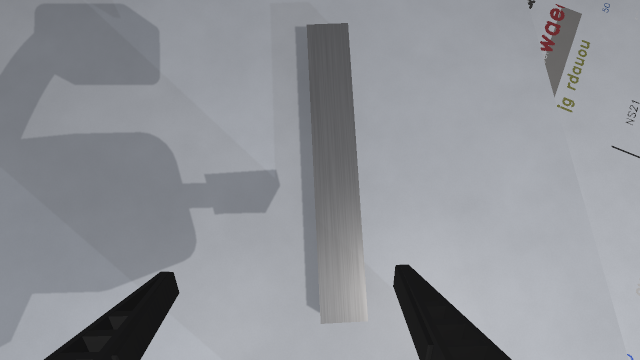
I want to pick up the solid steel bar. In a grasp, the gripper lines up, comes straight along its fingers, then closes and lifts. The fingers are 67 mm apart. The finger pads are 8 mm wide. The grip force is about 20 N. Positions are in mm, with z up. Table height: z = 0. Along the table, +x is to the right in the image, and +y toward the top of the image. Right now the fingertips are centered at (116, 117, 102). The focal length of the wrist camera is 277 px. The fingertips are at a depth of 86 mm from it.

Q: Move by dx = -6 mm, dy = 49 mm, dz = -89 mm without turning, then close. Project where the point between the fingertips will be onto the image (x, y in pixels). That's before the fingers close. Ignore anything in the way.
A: (292, 170)

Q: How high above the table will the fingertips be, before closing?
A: 13 mm

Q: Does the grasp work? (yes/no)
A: no
